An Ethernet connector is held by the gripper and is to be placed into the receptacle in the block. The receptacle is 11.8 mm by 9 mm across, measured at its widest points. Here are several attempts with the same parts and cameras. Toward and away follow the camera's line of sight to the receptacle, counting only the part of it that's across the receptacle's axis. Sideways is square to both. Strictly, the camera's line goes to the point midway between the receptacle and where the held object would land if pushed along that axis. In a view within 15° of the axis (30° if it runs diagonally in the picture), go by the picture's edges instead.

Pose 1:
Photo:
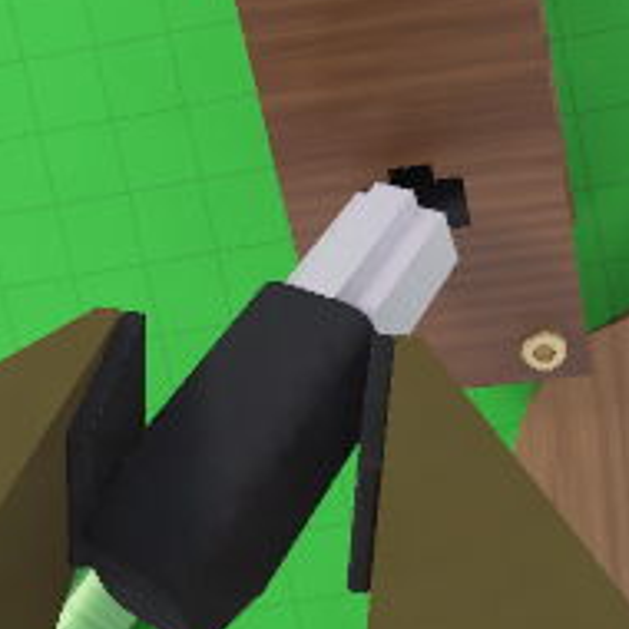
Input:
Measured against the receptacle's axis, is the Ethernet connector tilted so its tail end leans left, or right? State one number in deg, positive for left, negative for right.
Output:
27
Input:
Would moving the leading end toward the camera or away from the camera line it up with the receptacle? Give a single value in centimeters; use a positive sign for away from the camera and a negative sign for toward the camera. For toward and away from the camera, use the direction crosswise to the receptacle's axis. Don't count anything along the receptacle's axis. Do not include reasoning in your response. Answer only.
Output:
0.2
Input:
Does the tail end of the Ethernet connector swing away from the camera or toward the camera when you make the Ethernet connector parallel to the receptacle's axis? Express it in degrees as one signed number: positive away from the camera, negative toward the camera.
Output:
-17
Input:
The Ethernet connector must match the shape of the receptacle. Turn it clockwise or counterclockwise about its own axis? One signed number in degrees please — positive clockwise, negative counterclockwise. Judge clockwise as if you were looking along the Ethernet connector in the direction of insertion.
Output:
2
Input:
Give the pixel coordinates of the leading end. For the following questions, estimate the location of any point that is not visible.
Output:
(408, 223)

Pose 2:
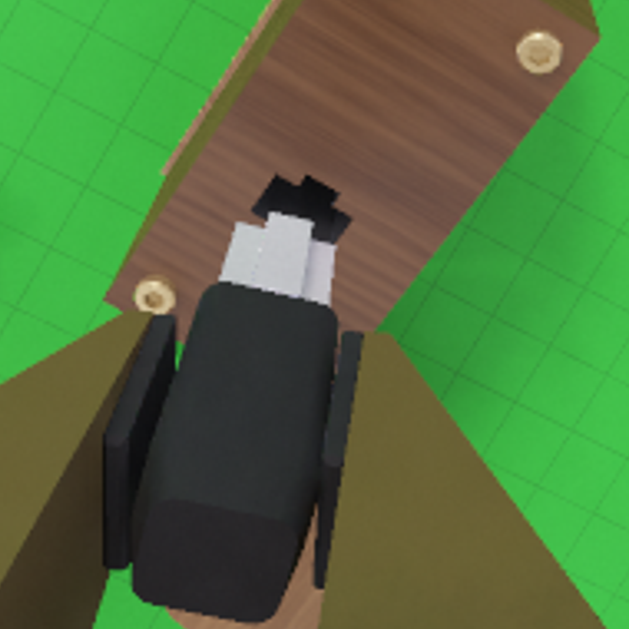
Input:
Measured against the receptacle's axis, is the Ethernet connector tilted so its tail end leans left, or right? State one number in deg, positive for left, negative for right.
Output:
-2
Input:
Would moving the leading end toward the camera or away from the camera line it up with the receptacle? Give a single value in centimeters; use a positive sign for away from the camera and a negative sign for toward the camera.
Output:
0.4
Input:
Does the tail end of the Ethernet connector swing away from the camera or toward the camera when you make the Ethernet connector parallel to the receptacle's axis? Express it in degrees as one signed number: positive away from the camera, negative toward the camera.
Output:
8
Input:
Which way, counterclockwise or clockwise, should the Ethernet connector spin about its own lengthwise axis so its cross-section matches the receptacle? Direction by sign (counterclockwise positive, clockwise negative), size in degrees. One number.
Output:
-17
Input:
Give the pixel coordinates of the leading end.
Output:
(279, 258)

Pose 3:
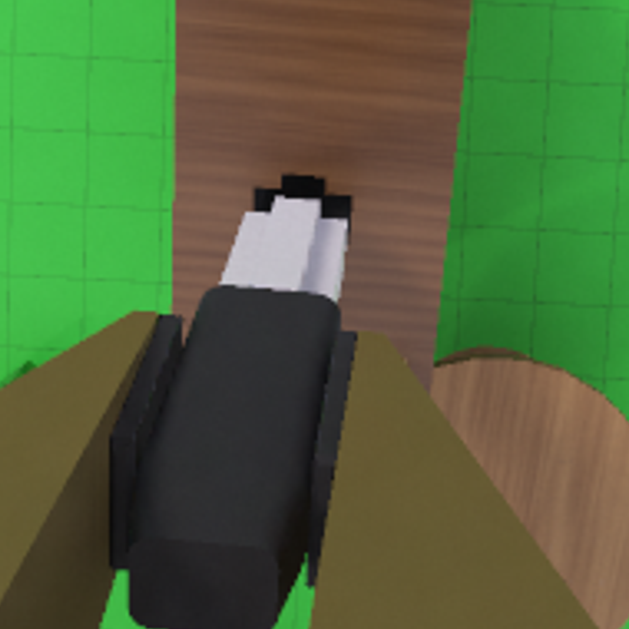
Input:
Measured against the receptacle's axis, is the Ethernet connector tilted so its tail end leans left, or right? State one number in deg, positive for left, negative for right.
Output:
0
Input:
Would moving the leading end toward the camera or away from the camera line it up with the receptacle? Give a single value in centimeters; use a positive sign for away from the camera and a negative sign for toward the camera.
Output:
0.0
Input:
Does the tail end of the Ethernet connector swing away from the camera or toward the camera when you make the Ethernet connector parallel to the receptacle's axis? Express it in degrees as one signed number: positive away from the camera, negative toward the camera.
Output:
0
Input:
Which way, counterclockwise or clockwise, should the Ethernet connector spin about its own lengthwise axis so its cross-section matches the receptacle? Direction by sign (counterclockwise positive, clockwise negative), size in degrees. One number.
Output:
0
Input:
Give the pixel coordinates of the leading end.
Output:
(295, 238)

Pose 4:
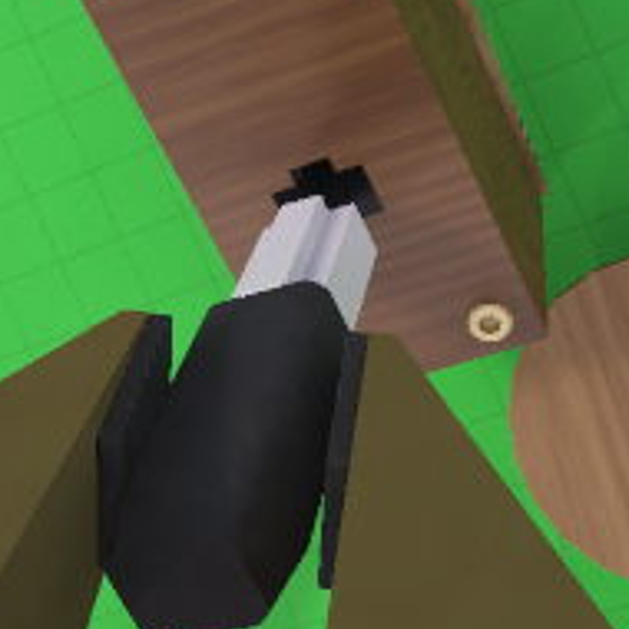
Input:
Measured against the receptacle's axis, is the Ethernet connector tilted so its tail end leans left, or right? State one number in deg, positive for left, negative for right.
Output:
3
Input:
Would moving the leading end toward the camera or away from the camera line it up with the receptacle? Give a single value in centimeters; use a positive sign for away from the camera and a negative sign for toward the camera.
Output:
-0.2
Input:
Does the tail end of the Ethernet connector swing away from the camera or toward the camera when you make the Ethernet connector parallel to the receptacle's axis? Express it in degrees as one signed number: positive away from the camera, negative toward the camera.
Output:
-1
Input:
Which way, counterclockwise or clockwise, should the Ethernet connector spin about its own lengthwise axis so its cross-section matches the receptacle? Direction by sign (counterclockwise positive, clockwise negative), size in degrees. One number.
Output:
1
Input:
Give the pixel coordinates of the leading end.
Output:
(320, 238)

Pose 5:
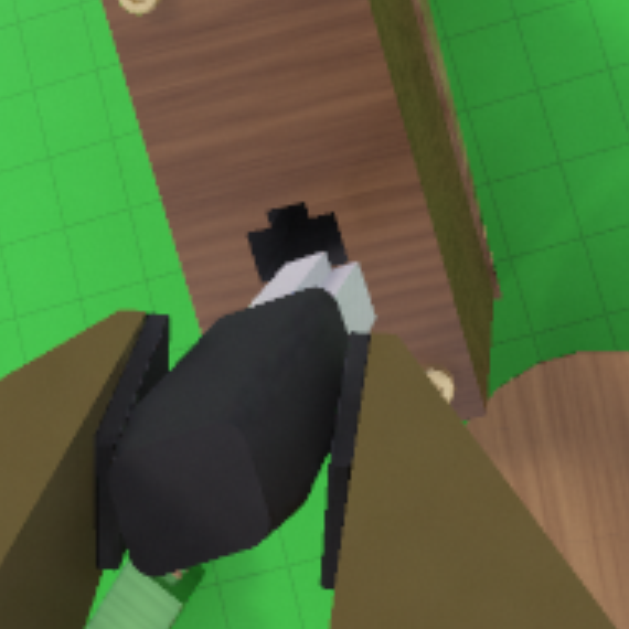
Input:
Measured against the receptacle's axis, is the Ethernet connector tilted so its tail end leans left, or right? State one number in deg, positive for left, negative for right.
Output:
6
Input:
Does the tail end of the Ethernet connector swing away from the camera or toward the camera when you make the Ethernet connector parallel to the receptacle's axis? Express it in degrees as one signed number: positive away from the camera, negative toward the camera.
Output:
8
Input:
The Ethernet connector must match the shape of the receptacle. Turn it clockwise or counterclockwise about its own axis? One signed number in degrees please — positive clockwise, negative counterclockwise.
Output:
5
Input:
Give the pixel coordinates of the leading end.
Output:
(320, 303)

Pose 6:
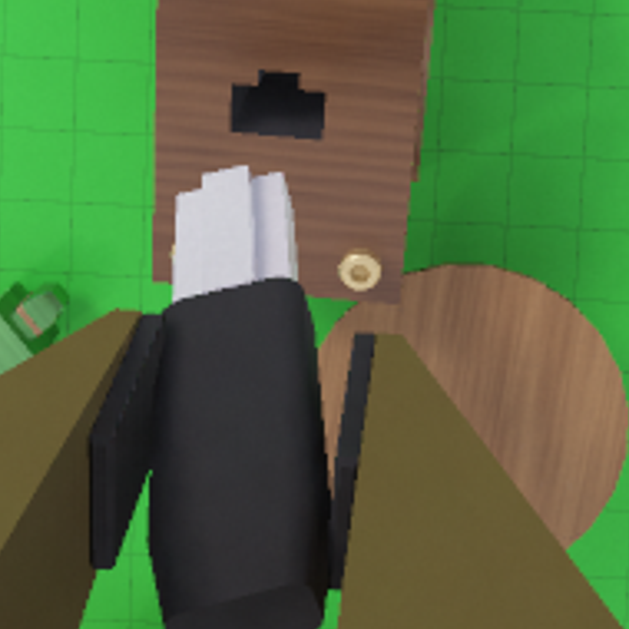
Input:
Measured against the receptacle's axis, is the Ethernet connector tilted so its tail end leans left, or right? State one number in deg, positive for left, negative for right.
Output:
-18
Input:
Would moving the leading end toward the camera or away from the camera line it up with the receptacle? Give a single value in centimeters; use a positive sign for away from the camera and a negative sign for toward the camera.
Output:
-0.4
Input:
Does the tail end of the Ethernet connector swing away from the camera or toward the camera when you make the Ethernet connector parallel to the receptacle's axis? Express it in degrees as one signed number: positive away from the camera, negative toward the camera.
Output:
-11
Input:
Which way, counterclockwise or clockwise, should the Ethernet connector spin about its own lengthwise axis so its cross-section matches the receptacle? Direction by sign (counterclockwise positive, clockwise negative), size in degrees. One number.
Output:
-12
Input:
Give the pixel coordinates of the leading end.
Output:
(236, 200)

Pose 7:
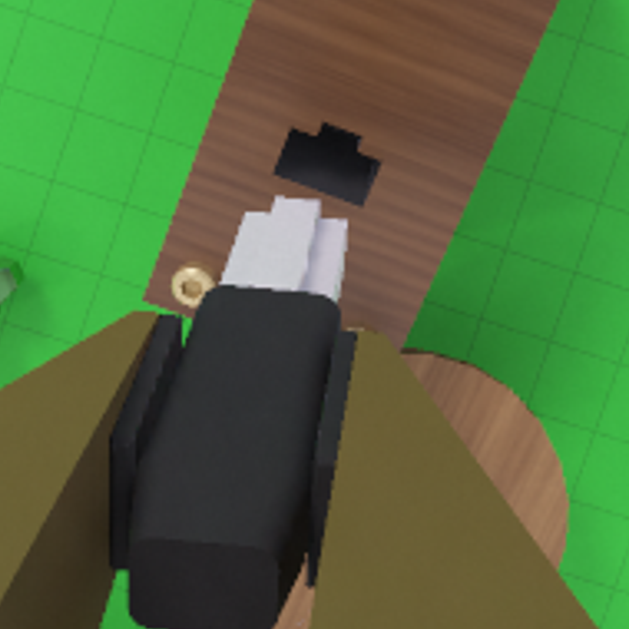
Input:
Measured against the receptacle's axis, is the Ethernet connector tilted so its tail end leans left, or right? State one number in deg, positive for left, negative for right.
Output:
-2
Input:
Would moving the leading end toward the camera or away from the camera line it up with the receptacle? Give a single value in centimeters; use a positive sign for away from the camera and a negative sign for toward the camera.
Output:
-0.5
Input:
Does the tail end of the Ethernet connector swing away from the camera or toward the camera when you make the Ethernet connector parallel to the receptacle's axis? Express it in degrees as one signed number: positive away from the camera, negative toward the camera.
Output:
-3
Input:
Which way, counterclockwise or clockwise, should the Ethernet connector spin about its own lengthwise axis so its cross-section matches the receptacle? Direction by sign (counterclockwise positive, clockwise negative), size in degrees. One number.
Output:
-16
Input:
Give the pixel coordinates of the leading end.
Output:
(295, 238)

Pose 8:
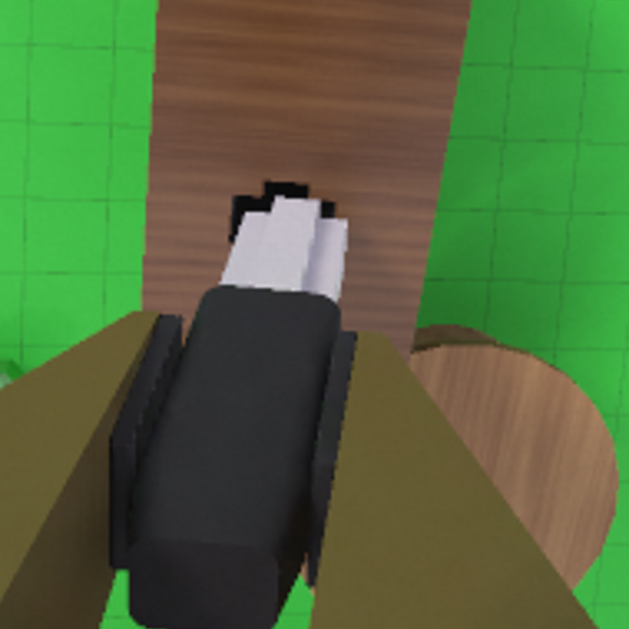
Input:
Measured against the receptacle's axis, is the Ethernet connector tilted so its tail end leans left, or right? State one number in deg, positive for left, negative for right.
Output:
7
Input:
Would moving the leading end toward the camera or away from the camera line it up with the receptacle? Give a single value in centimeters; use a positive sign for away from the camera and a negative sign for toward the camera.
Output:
-0.1
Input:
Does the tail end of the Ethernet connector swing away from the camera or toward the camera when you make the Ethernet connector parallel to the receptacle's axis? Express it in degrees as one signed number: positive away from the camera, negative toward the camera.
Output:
3
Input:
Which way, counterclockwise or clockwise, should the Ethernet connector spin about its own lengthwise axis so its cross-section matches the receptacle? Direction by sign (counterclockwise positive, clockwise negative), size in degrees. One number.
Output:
-3
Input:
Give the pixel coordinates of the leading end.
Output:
(295, 238)
